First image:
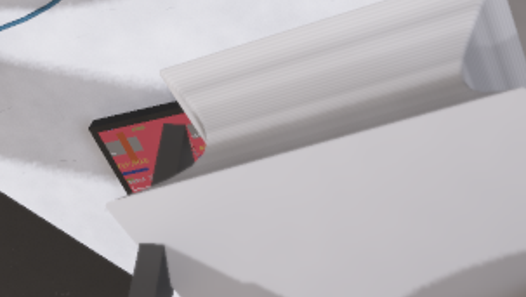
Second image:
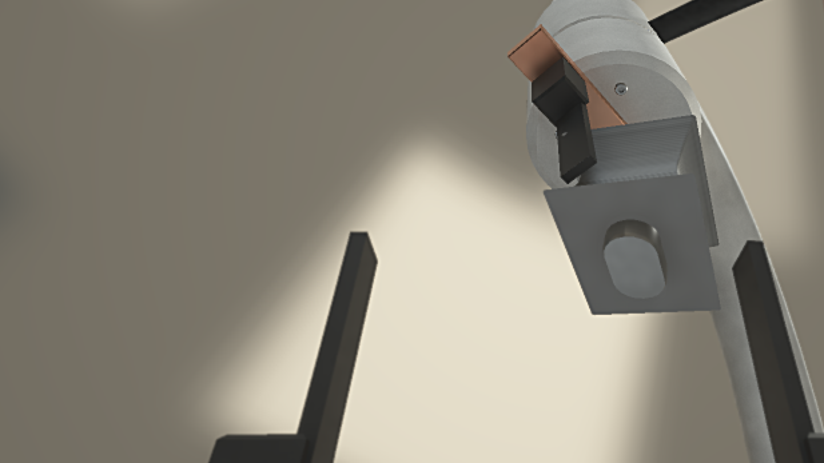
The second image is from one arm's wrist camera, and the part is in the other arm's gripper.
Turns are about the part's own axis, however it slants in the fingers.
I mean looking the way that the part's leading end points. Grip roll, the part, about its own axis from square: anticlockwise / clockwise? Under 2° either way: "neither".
anticlockwise
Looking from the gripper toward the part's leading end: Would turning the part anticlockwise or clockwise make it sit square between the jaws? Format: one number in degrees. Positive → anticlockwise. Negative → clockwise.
-23
